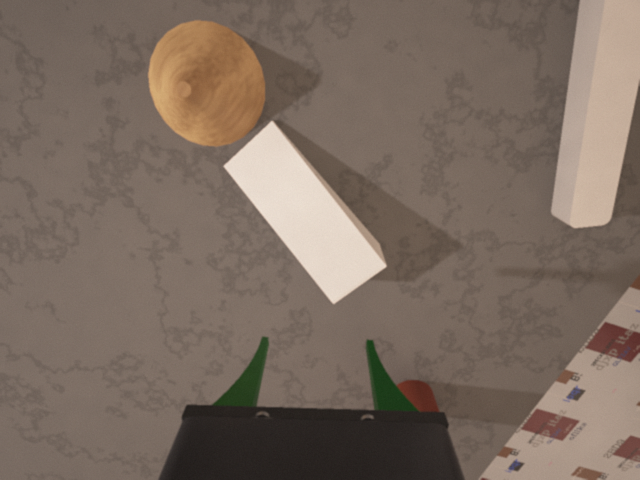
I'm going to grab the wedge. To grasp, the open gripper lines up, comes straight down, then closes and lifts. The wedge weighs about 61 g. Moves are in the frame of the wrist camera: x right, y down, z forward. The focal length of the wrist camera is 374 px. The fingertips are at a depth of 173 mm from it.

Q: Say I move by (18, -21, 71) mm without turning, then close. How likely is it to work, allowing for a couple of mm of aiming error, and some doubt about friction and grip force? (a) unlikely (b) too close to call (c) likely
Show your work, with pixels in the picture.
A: Open fingertips: (311, 279) and (380, 281)
Their height above the table: 7 mm
Way in: clear.
The fingers overlap it by 24 mm from their tips.
They only catch its edge, so the first finger pushes it aside.
Answer: a

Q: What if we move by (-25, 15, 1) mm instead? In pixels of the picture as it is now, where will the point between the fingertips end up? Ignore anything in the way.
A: (263, 374)

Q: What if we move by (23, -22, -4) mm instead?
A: (369, 295)
